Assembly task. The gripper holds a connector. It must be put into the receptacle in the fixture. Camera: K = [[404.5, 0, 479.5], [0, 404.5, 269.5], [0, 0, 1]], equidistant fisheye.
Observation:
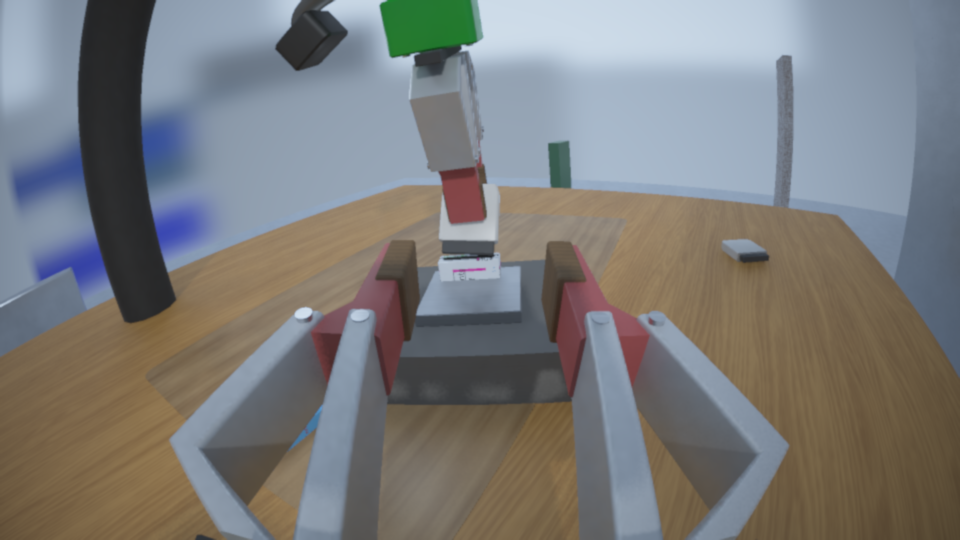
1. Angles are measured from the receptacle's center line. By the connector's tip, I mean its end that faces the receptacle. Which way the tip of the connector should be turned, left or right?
It should be turned to the right.
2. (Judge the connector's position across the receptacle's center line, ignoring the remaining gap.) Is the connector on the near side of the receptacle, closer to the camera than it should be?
Yes
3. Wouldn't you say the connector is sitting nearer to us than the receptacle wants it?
Yes
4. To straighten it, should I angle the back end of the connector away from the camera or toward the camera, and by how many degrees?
Toward the camera, 32.2 degrees
